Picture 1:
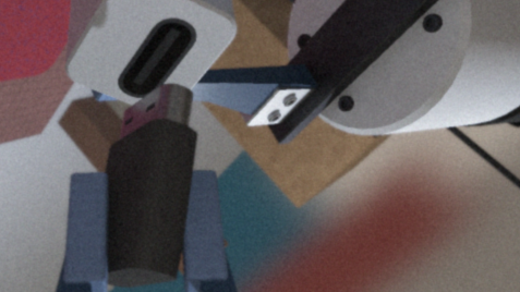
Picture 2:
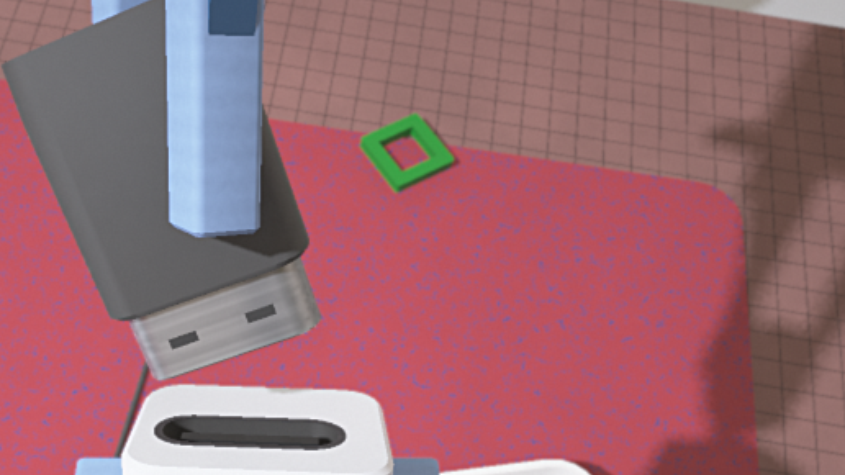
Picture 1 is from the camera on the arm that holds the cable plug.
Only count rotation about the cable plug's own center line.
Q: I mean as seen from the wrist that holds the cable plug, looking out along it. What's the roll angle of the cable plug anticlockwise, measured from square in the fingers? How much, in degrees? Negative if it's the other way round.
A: -29

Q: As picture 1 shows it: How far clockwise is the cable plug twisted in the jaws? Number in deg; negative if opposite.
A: +29

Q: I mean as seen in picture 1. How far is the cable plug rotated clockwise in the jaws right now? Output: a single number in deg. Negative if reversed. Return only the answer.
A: +29

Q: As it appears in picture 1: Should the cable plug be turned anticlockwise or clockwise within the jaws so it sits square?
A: anticlockwise
